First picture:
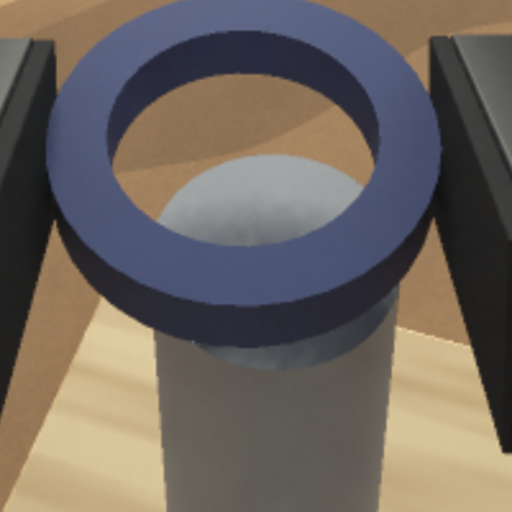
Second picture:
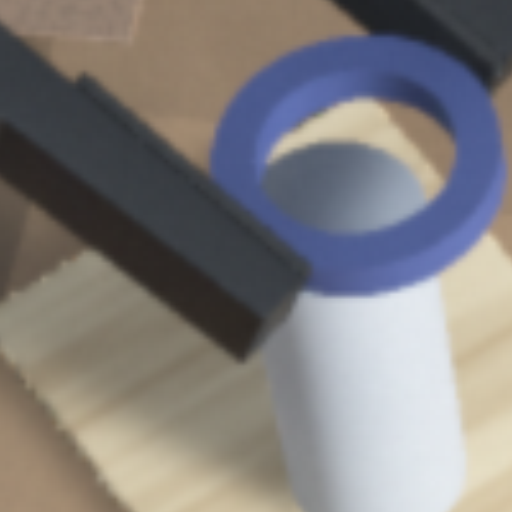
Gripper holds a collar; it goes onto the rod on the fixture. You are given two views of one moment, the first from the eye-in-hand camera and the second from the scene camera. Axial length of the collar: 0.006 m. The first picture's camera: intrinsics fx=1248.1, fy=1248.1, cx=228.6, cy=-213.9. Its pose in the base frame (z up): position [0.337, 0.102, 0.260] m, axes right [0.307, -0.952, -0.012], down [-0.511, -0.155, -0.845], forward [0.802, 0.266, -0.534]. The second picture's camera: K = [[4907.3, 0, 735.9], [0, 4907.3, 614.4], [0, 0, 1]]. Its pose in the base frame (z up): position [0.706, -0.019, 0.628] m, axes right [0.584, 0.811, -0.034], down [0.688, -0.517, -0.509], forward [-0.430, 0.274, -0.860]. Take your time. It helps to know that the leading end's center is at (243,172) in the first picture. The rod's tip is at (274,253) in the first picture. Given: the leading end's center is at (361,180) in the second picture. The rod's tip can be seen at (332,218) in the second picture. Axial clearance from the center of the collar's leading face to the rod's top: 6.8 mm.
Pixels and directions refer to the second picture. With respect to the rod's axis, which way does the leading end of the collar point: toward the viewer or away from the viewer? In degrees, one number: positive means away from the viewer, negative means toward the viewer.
-1
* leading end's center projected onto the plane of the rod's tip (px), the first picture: (243,224)
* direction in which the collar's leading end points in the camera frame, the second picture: [0.06, 0.52, 0.85]
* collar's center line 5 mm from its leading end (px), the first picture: (242,133)
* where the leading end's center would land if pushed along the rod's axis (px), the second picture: (367,214)
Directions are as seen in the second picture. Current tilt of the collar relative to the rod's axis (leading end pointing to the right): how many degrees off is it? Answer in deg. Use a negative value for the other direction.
1
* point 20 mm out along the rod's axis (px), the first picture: (276,89)
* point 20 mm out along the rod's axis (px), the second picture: (313,114)
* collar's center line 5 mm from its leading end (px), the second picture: (356,154)
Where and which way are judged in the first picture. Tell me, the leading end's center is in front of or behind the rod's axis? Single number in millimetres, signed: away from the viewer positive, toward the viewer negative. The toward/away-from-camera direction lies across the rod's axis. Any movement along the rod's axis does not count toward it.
3.0
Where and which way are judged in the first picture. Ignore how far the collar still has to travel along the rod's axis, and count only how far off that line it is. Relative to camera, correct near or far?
Near
